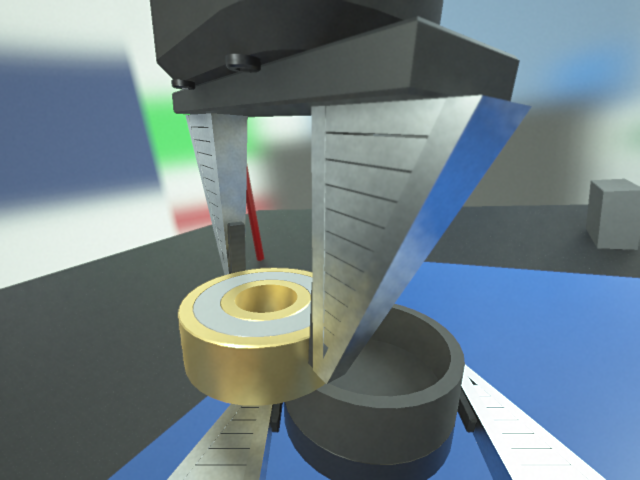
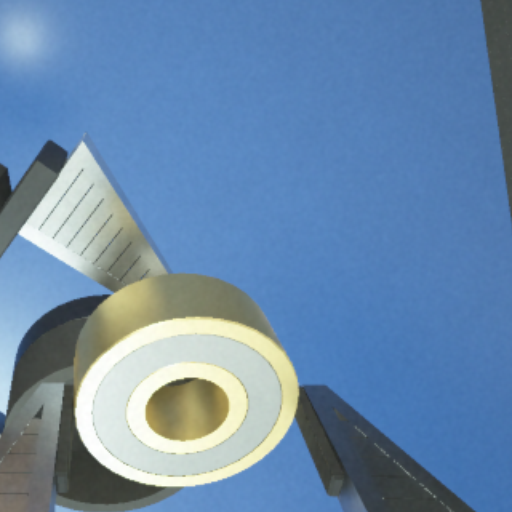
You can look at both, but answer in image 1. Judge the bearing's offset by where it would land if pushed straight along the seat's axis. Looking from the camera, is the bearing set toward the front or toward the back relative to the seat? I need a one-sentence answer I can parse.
It is set toward the front.

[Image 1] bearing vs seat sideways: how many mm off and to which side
28.1 mm, left

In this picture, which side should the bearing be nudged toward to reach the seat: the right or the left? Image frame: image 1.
It should be nudged toward the right.
